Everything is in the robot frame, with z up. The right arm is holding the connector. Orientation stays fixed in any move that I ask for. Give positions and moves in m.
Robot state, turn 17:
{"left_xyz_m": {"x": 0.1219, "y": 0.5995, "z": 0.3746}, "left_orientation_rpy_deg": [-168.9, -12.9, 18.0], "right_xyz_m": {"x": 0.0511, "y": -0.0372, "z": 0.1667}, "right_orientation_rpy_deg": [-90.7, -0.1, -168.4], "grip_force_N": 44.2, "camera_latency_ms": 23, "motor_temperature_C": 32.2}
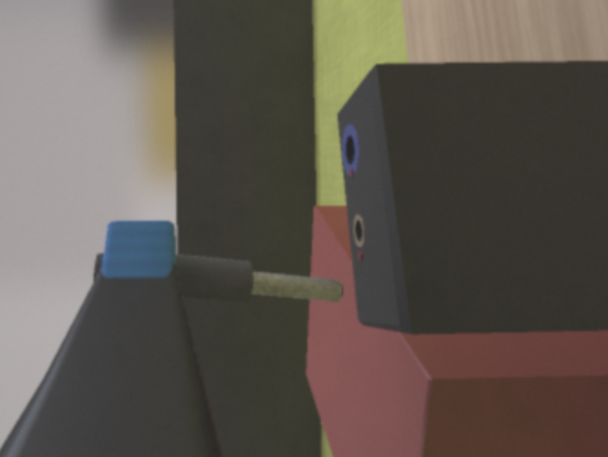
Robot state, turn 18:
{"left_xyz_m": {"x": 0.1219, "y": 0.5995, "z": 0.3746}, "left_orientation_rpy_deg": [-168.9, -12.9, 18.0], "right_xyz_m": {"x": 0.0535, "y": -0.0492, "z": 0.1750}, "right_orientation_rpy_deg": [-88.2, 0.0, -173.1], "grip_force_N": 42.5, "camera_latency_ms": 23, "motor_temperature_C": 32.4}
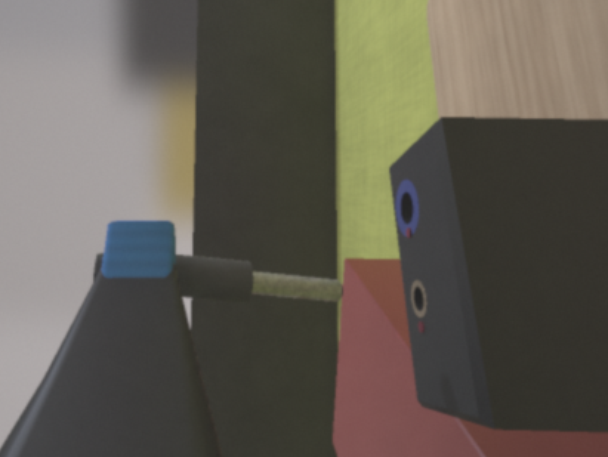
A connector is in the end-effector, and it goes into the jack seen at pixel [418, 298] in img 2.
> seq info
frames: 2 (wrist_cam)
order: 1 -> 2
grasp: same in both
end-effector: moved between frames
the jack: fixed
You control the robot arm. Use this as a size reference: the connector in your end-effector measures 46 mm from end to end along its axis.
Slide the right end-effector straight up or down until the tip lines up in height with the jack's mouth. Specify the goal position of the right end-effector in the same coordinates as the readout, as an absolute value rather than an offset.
{"x": 0.0535, "y": -0.0492, "z": 0.1593}

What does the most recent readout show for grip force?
42.5 N

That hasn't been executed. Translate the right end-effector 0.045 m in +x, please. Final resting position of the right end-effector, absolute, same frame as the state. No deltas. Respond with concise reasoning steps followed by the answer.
Now at {"x": 0.0535, "y": -0.0492, "z": 0.1750}
Move by {"x": 0.0450, "y": 0.0000, "z": 0.0000}
x: 0.0535 + 0.0450 = 0.0985
y: -0.0492 + 0.0000 = -0.0492
z: 0.1750 + 0.0000 = 0.1750
=> {"x": 0.0985, "y": -0.0492, "z": 0.1750}
